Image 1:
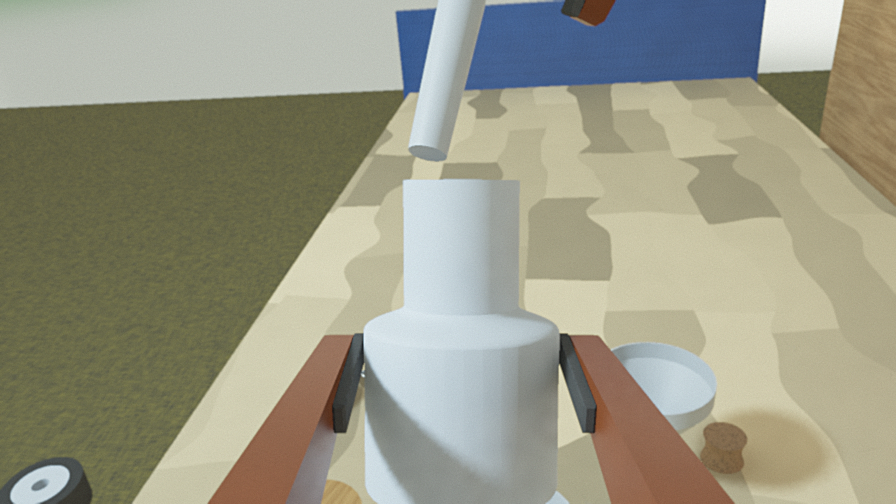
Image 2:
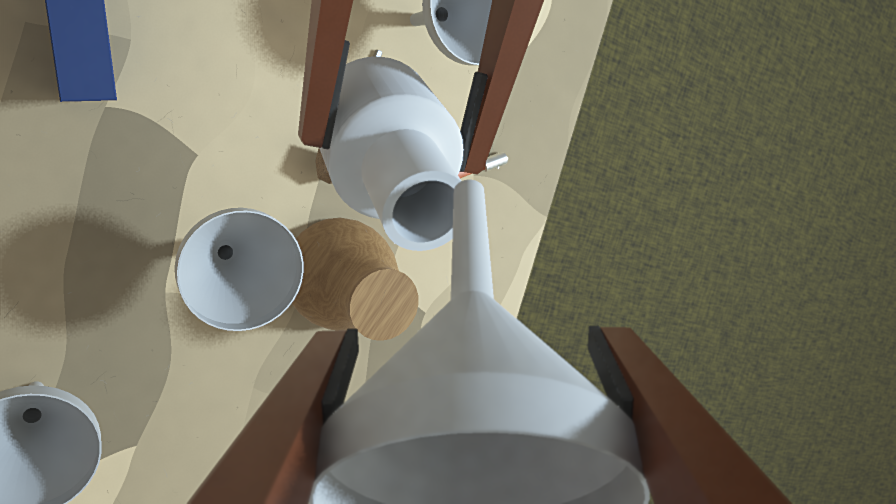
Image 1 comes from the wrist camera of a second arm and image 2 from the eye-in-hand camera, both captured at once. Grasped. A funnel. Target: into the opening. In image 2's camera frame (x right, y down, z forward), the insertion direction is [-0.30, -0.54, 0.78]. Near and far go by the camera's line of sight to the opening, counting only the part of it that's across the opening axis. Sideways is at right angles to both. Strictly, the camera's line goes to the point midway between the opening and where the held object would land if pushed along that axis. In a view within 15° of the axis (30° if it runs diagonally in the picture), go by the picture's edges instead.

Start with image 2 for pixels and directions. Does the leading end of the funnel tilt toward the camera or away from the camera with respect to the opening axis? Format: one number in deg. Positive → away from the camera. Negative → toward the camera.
-5

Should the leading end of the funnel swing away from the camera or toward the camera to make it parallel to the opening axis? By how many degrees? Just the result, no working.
Away, 5 deg

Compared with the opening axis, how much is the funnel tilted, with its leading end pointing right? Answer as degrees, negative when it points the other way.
22

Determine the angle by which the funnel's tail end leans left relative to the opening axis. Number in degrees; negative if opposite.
22

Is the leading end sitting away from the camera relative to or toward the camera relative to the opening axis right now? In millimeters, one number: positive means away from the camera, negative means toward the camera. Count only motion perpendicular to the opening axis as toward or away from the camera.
-2.4

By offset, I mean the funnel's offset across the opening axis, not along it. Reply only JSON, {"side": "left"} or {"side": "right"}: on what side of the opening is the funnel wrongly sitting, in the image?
{"side": "right"}
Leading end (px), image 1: (427, 153)
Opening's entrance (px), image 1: (461, 180)
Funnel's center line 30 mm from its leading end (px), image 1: (457, 22)
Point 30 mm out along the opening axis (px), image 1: (461, 38)
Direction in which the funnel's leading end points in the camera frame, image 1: [-0.20, 0.95, -0.23]
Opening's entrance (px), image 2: (427, 212)
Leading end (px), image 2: (468, 190)
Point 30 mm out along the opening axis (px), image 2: (462, 274)
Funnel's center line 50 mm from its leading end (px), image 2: (473, 350)
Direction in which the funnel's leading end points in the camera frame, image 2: [0.00, -0.75, 0.66]
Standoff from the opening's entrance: 5.2 mm
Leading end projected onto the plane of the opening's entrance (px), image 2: (462, 181)
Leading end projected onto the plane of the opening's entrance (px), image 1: (427, 179)
